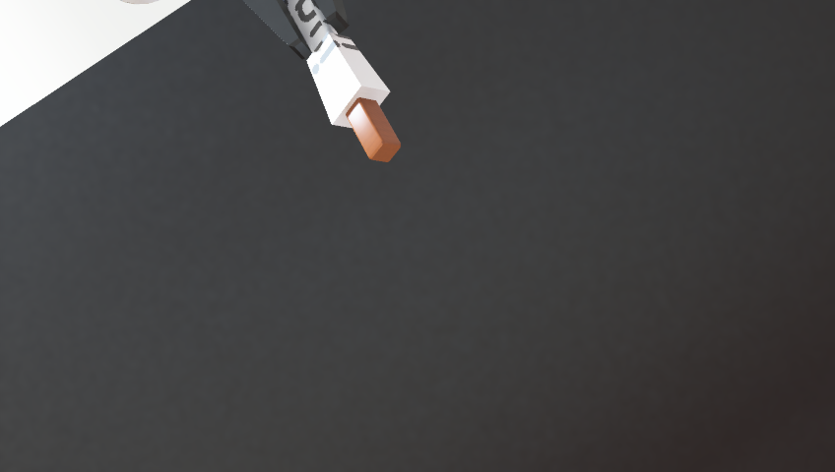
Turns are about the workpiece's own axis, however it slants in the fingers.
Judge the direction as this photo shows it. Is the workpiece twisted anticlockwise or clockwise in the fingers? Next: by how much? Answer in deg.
anticlockwise, 26.8 degrees
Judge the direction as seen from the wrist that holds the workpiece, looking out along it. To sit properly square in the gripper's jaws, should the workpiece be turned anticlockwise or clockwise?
anticlockwise
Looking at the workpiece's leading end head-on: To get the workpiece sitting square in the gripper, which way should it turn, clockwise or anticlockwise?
clockwise
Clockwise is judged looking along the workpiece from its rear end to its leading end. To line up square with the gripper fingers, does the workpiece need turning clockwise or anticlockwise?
anticlockwise
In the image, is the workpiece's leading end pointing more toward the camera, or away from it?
toward
